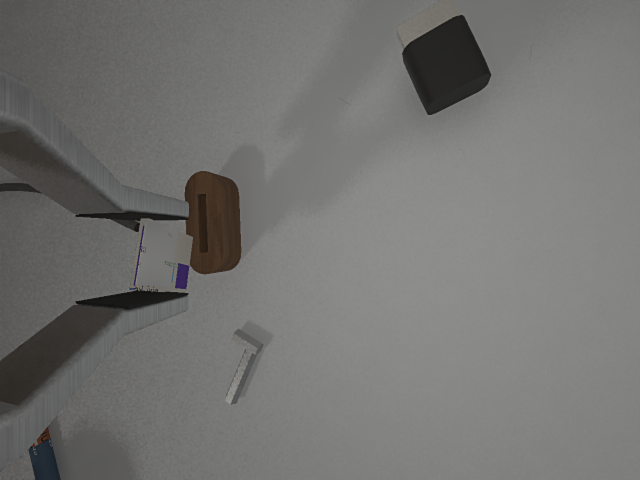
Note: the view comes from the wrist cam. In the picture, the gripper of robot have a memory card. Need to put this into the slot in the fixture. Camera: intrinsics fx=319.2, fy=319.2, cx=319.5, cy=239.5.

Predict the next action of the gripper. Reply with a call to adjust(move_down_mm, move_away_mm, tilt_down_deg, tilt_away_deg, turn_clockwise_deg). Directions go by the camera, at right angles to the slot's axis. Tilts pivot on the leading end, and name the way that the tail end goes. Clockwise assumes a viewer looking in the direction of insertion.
adjust(-18.2, -0.1, 11, 13, -3)
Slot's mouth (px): [202, 223]
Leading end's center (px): [187, 265]
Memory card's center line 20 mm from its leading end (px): [159, 258]
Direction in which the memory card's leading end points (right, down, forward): [0.10, 0.20, 0.97]
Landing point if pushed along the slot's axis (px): [202, 263]
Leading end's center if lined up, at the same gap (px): [187, 222]
